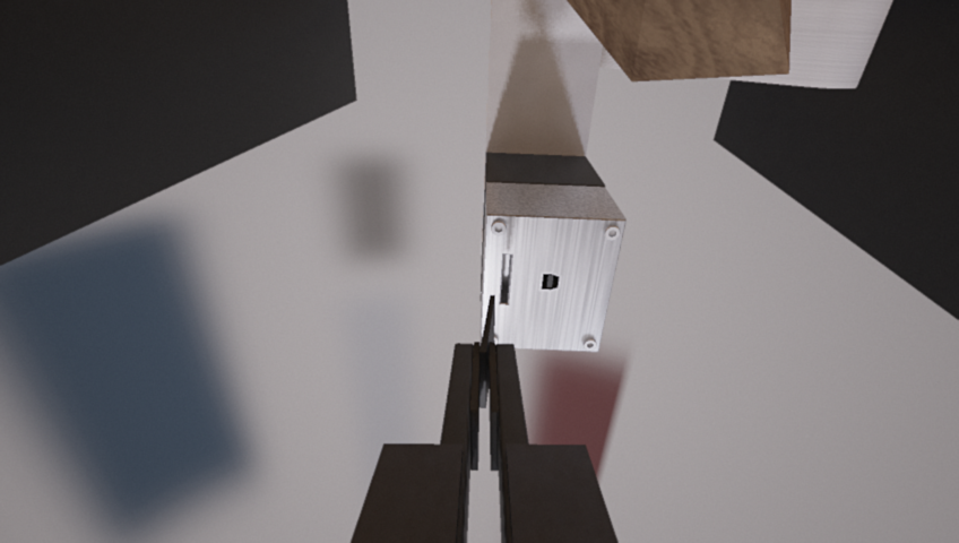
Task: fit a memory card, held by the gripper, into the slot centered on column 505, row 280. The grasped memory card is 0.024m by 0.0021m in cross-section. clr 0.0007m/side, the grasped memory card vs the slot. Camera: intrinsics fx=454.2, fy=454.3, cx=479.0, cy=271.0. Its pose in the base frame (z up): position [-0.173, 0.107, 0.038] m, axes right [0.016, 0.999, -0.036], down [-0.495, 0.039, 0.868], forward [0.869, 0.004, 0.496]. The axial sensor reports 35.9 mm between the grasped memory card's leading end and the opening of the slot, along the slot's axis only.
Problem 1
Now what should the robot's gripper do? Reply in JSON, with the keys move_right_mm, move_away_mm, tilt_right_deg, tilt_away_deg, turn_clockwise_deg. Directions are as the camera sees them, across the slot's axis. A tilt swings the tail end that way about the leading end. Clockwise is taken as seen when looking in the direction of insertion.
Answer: {"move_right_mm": 6.2, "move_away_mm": 3.8, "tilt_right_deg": 6, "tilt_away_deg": 0, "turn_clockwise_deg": 2}
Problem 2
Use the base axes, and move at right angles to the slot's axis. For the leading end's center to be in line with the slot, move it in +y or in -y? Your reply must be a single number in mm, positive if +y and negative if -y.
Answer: 6.5
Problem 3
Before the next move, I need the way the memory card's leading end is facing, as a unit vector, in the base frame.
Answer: [0.99, 0.10, -0.01]
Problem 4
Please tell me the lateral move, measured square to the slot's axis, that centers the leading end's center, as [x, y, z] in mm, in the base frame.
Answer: [0.0, 6.5, 3.3]
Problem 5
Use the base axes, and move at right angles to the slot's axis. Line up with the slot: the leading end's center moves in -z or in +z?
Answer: +z
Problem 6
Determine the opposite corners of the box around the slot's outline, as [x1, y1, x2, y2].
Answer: [500, 254, 511, 303]
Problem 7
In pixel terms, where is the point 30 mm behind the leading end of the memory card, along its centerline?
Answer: (483, 377)
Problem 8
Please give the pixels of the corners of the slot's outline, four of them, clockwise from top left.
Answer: (503, 254), (511, 255), (507, 303), (500, 303)
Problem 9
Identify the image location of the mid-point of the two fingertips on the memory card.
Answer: (484, 365)
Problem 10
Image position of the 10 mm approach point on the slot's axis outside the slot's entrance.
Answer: (506, 292)
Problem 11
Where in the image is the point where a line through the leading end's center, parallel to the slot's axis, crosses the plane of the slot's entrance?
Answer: (491, 273)
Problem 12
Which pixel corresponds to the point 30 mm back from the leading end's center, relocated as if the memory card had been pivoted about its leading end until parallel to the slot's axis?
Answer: (493, 376)
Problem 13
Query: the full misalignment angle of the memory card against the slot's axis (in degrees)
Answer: 6°
